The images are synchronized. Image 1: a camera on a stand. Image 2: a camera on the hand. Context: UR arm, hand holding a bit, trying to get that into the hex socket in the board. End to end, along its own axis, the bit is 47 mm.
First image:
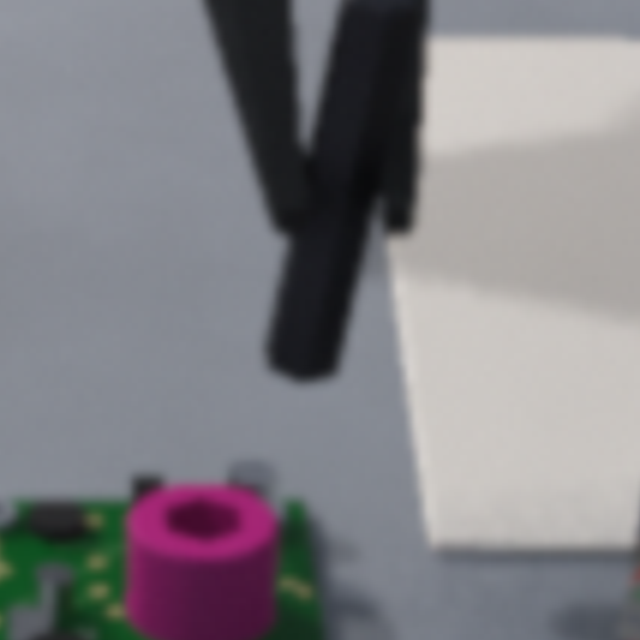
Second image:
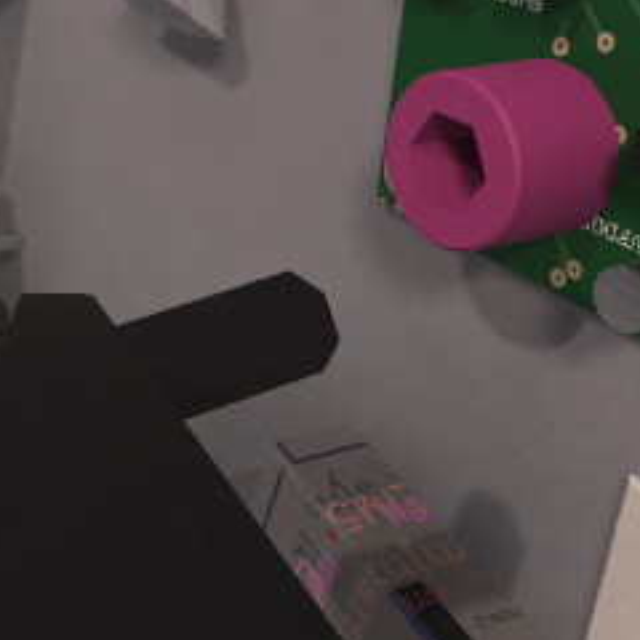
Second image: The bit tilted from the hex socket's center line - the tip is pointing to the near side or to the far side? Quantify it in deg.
7 degrees to the near side

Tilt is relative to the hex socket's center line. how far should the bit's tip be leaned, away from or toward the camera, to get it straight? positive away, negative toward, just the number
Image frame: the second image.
+7°

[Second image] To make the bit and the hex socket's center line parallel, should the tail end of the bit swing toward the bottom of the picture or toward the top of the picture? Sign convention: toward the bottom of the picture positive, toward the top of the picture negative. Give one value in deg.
-6

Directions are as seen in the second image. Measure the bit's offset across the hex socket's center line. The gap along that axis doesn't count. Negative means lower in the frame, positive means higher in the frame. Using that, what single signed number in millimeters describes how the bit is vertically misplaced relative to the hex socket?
-11.2 mm

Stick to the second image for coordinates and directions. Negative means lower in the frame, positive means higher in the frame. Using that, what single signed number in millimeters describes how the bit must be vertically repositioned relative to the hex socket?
+11.2 mm

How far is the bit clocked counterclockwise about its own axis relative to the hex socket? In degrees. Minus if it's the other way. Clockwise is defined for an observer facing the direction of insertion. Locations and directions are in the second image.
1
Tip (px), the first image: (299, 365)
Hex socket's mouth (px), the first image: (203, 519)
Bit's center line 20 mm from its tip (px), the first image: (334, 210)
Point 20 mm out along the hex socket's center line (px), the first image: (208, 360)
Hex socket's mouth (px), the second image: (445, 162)
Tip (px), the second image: (312, 318)
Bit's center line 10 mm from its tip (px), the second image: (209, 353)
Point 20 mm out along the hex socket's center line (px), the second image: (262, 193)
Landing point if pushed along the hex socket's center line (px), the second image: (464, 286)
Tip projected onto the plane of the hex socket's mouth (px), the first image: (294, 498)

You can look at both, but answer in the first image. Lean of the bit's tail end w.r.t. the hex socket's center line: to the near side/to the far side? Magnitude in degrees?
2 degrees to the near side
